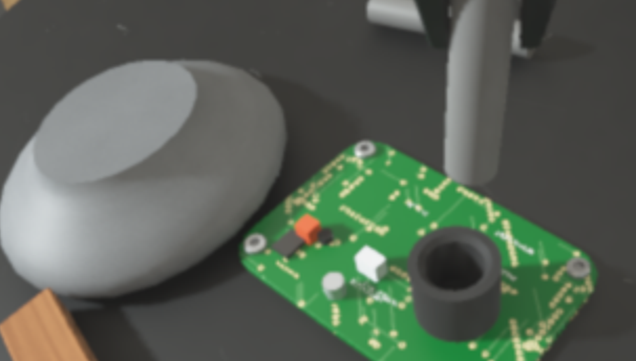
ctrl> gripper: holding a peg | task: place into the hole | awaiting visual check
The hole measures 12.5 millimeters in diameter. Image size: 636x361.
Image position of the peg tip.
x=471, y=166
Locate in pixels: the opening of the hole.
x=454, y=261
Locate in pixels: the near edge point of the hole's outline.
x=455, y=287
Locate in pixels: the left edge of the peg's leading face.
x=444, y=166
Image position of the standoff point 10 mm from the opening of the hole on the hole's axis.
x=452, y=229
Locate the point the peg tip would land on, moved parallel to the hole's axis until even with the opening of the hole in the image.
x=471, y=200
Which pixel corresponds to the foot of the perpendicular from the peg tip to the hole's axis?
x=452, y=229
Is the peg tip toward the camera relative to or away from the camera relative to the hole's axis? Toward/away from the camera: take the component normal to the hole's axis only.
Away
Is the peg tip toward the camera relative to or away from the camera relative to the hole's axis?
Away
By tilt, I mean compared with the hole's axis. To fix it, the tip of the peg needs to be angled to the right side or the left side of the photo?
It needs to be angled to the right side.
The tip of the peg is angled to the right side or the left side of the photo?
It is angled to the left side.
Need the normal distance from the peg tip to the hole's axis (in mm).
17.1 mm
